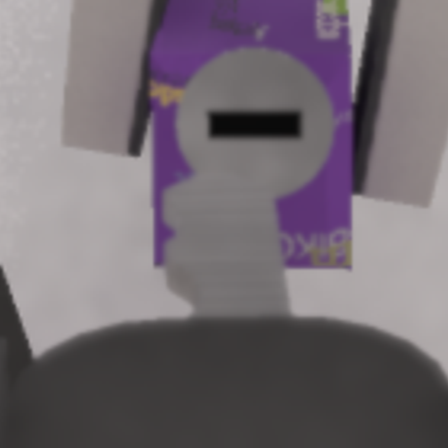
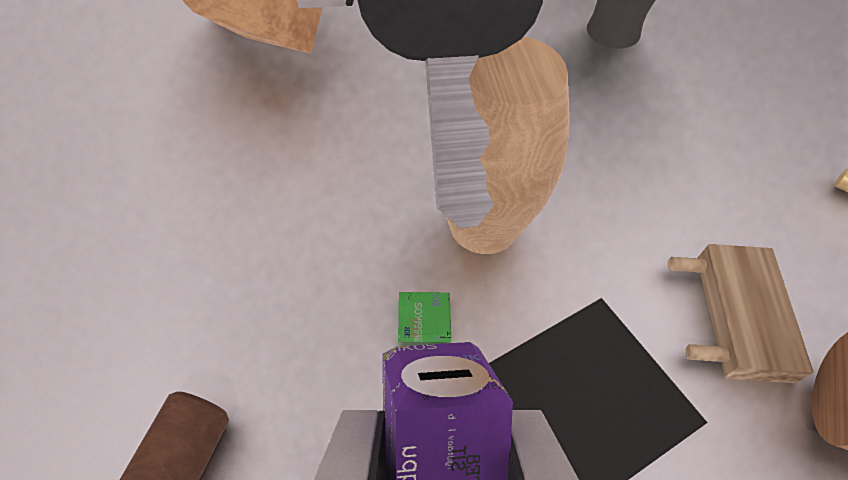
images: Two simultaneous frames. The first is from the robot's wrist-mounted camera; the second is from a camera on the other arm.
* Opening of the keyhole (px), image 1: (255, 124)
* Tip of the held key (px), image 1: (215, 188)
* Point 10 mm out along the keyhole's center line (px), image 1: (251, 159)
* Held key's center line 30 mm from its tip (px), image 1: (229, 386)
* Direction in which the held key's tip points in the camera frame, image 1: [-0.02, -0.20, 0.98]
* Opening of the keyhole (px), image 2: (445, 375)
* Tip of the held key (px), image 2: (467, 226)
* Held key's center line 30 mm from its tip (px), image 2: (453, 16)
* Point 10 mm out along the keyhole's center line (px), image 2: (446, 318)
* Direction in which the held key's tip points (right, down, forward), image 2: [0.08, 0.98, 0.18]
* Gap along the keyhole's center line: 26 mm
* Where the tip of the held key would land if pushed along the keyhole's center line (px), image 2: (463, 382)
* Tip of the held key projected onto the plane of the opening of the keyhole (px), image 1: (229, 93)

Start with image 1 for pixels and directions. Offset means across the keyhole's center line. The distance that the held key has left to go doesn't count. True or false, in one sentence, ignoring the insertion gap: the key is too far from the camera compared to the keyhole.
False, it is not too far from the camera.

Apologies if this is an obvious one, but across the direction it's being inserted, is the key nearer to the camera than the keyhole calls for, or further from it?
nearer

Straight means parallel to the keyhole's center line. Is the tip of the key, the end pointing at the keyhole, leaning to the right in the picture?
No

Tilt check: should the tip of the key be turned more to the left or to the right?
right

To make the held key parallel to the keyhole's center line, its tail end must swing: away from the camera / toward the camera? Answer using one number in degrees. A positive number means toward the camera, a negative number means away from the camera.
+3

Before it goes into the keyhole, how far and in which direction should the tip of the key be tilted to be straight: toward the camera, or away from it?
3° away from the camera
